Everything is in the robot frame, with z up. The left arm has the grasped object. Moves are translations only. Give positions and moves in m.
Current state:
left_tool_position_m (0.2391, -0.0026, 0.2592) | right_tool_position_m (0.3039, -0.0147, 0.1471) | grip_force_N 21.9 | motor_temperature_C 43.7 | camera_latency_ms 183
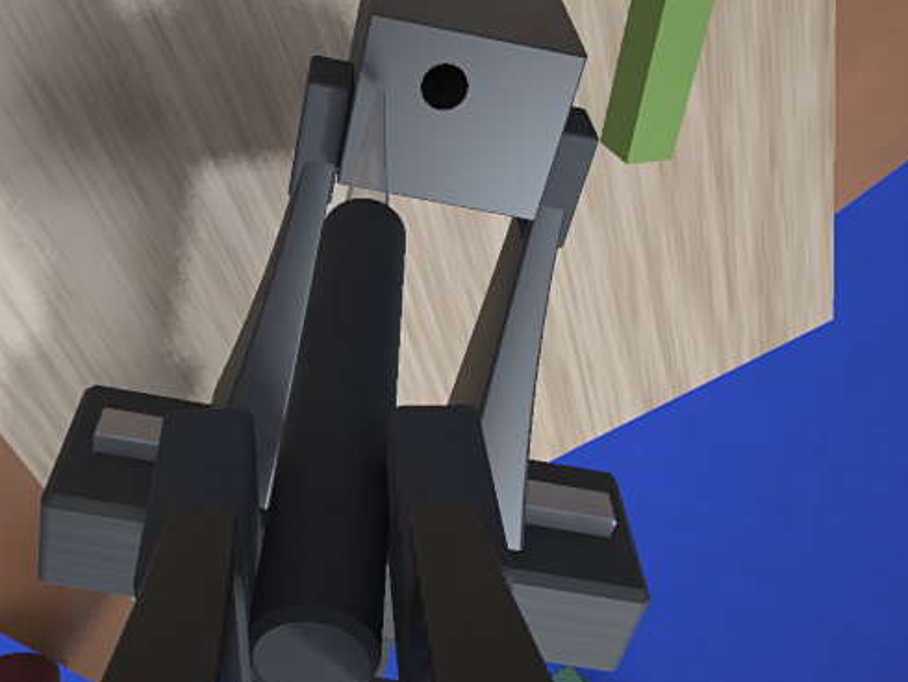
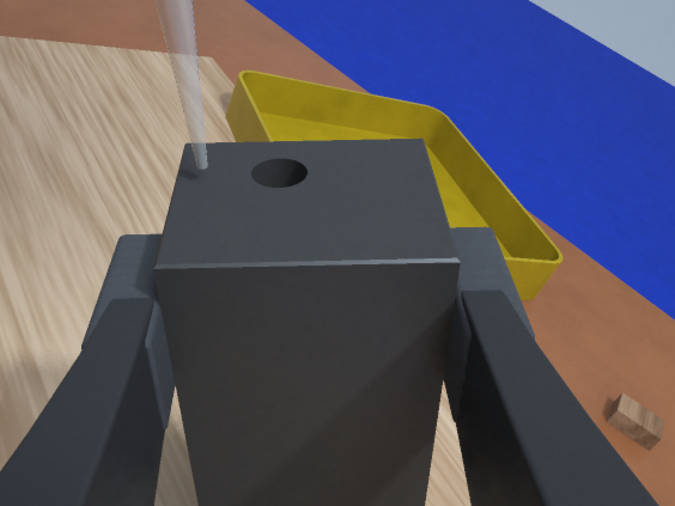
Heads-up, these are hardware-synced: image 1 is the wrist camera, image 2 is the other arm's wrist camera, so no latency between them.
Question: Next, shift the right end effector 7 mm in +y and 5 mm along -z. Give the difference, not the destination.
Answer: (0.0000, 0.0070, -0.0050)
